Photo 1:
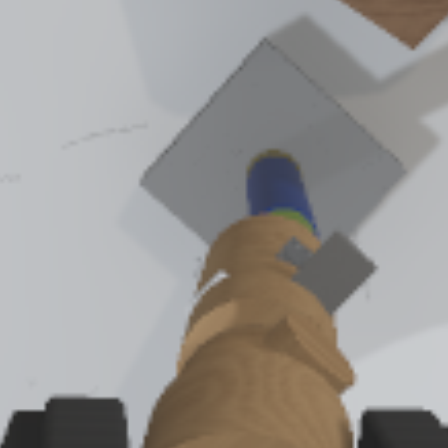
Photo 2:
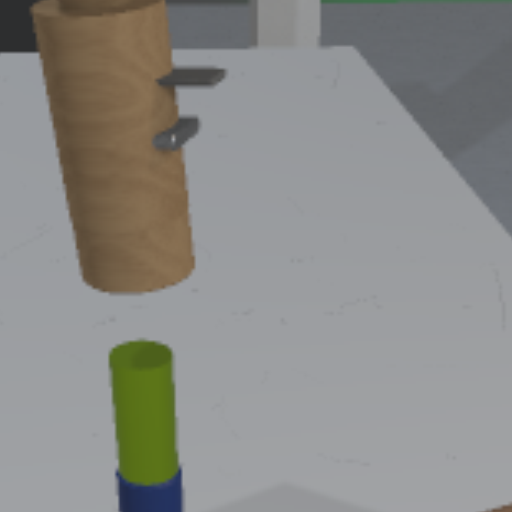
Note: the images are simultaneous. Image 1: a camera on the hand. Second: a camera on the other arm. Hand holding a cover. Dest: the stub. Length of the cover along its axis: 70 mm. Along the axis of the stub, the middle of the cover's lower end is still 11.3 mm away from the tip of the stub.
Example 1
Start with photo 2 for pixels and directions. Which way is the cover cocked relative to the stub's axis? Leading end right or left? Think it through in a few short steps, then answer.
Leading end at [138, 271]
30 mm back along its center line: [104, 39]
If it were straight, that would be at [123, 39]
The difference has a component of 19.3 px left
At about 8.07 px/mm, that's 19.3 / 8.07 = 2.4 mm
Its back end leans asin(2.4 / 30) = 5° that way, so its leading end points right
Answer: Right
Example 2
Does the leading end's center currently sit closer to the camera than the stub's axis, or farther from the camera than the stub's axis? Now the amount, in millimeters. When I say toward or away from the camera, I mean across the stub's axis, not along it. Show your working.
Photo 2: leading end at [138, 271], stub at [140, 354]
Photo 1: leading end at [267, 277], stub at [288, 269]
Let g be the gap along the axis, d the offset away from photo 2's camera, and s the offset to the right in photo 2
s ≈ 0.5 mm
In photo 2 it looks 11.6 mm out along the axis: 0.89 g + 0.45 d = 11.6
In photo 1 it looks -2.8 mm across the axis (right is positive): -0.89 d + 0.45 s = -2.8
Solving: g = 11.3 mm, d = 3.4 mm
Answer: 3.4 mm farther
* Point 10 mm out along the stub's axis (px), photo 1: [291, 286]
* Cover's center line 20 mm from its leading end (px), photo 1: [262, 329]
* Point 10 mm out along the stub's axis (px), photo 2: [136, 290]
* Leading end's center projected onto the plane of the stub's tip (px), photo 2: [143, 344]
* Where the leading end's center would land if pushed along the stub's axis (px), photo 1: [265, 258]
